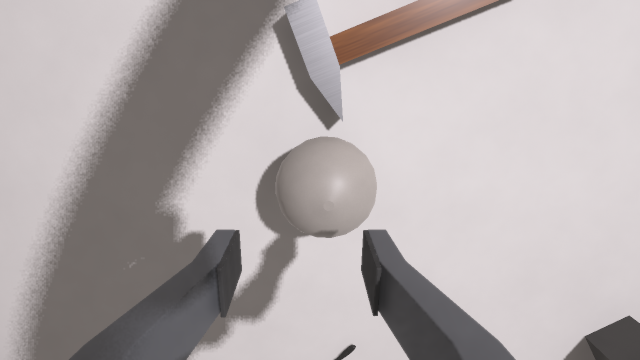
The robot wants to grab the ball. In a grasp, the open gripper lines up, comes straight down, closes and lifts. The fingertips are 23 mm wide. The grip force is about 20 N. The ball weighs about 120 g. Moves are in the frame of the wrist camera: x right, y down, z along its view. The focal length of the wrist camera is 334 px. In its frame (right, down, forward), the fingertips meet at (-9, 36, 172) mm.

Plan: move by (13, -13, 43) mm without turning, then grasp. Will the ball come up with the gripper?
No

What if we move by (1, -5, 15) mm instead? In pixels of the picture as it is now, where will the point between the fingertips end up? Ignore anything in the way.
(305, 235)

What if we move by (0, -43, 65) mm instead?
(306, 170)

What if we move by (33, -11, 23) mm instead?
(359, 223)

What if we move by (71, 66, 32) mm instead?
(422, 347)
